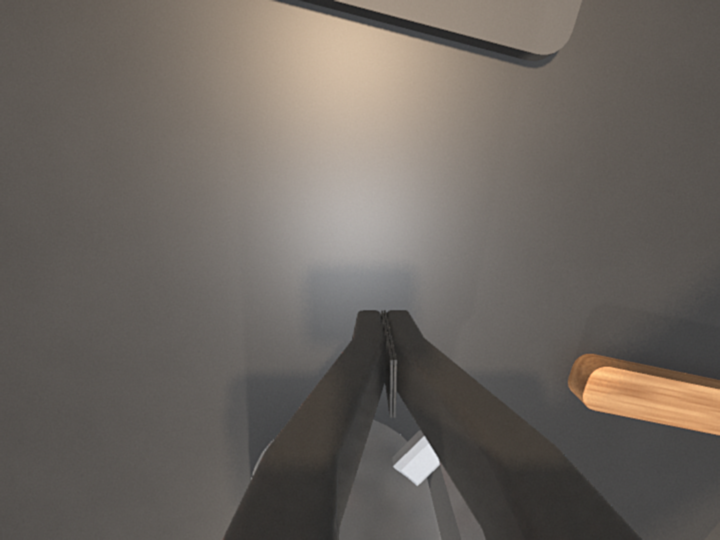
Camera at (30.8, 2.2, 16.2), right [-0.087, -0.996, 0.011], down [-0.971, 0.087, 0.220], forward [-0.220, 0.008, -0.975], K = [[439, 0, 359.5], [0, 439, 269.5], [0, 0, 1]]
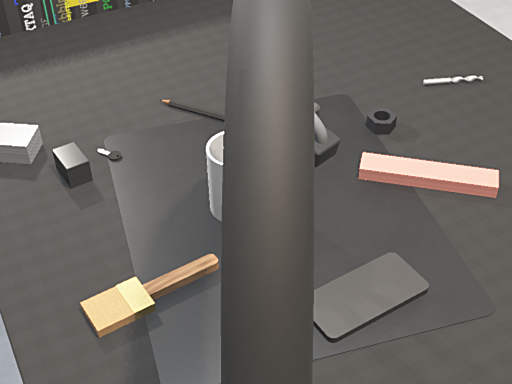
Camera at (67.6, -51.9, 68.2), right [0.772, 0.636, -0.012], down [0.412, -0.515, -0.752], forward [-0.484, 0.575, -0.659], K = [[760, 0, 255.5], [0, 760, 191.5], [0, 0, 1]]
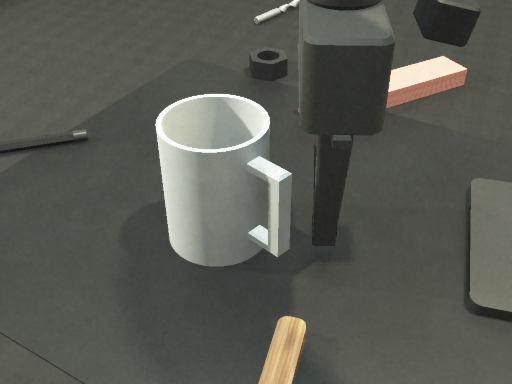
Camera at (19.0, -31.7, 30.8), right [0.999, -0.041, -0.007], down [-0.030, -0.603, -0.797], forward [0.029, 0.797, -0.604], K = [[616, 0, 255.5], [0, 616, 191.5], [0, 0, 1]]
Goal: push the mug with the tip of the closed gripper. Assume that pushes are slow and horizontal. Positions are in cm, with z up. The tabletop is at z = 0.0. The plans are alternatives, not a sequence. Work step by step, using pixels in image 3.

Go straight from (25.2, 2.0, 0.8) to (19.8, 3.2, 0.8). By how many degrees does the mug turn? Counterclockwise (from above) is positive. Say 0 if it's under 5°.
Center of mass: (222, 190)
Path: (325, 238) to (251, 230)
The line of the push goes through the center of mass.
That leaves almost no lever to turn it.
Answer: 0

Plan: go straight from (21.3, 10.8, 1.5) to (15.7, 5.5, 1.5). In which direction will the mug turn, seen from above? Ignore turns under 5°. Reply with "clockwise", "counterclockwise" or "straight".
Center of mass: (222, 190)
Path: (265, 164) to (196, 206)
Looking along the push, its line passes 2.8 cm right of the center of mass.
Pushing on the right turns it counterclockwise.
Answer: counterclockwise

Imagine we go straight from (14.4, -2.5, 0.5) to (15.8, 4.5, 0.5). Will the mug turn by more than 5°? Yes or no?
Center of mass: (222, 190)
Path: (173, 291) to (197, 223)
Looking along the push, its line passes 2.2 cm left of the center of mass.
Pushing on the left turns it clockwise.
Answer: Yes

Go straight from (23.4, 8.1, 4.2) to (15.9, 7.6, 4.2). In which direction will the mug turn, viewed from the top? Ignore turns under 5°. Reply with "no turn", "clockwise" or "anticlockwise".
Center of mass: (222, 190)
Path: (294, 153) to (197, 160)
Looking along the push, its line passes 4.2 cm right of the center of mass.
Pushing on the right turns it counterclockwise.
Answer: anticlockwise
